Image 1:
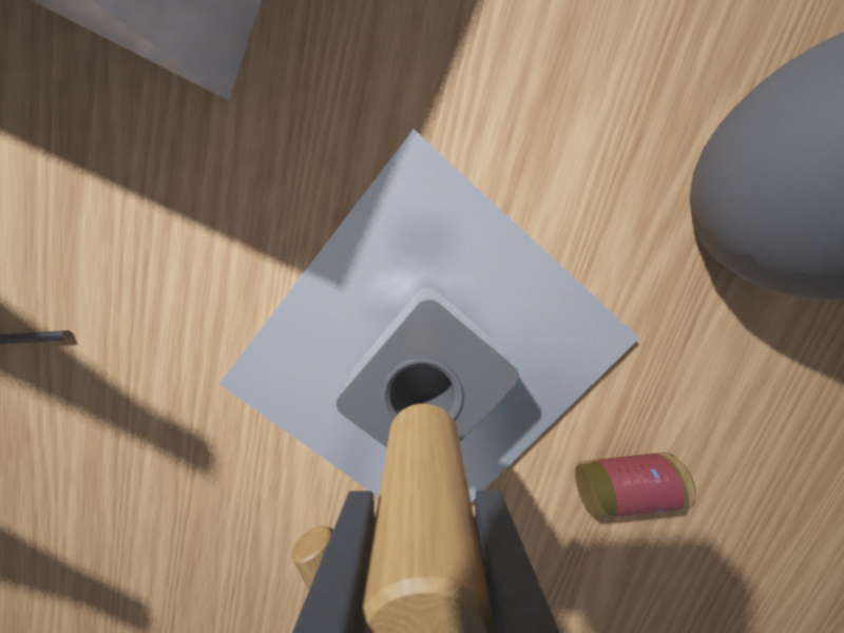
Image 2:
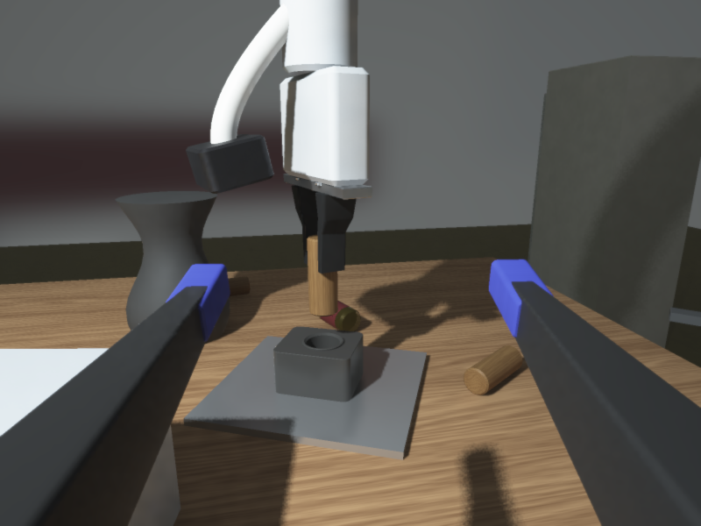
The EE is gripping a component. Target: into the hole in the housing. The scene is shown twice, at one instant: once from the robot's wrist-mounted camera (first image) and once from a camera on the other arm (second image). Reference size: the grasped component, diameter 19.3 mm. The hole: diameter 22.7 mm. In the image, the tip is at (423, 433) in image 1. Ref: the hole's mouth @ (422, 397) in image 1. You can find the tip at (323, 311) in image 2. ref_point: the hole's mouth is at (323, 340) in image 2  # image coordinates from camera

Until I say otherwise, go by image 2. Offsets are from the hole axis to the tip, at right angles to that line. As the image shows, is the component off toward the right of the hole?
Yes
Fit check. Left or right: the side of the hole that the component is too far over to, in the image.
Right
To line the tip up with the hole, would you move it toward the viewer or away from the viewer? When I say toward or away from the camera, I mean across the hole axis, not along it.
Toward
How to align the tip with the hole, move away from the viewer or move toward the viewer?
Toward
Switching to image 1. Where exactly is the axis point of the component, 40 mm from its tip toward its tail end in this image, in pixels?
(425, 565)
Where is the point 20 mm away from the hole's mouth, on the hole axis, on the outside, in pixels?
(422, 429)
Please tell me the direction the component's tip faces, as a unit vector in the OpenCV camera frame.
[0.00, -0.21, 0.98]
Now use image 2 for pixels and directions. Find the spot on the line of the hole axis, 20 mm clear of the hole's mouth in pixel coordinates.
(322, 312)
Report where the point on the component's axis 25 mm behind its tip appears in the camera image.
(322, 276)
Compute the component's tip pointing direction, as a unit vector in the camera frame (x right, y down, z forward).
[0.00, 0.96, 0.27]
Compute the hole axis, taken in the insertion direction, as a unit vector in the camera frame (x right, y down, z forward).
[0.00, 0.96, 0.27]
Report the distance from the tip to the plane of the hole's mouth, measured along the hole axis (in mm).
20 mm
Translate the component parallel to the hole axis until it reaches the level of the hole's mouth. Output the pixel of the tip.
(324, 339)
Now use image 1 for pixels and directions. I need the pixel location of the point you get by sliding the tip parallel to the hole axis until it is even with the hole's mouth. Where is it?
(423, 400)
